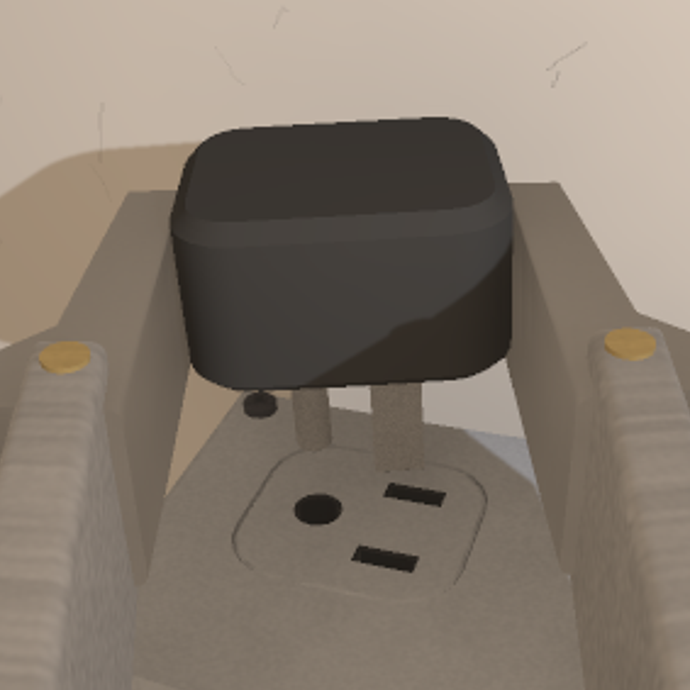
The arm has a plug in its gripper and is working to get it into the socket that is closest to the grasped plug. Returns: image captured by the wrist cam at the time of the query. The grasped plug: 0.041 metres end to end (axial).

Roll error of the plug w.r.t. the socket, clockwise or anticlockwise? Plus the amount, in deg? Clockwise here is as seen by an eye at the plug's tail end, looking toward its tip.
anticlockwise, 20°
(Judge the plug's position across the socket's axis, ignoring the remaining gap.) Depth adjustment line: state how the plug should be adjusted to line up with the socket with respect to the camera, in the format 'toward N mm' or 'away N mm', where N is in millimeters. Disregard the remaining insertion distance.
toward 12 mm
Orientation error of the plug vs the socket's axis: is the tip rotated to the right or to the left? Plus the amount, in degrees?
right, 2°
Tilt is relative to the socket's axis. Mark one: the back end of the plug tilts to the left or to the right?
left
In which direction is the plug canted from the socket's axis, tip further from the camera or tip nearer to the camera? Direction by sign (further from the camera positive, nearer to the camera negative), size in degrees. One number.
1
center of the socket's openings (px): (361, 518)
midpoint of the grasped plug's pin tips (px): (358, 440)
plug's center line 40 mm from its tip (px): (339, 169)
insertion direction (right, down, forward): [0.02, 0.92, 0.39]
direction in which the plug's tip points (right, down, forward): [0.04, 0.91, 0.41]
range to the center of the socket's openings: 14.4 cm
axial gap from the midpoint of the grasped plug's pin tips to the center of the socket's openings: 3 mm
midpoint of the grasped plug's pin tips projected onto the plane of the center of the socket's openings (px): (359, 460)
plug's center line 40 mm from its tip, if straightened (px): (348, 166)
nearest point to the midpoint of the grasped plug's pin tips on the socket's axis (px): (360, 498)
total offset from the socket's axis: 12 mm
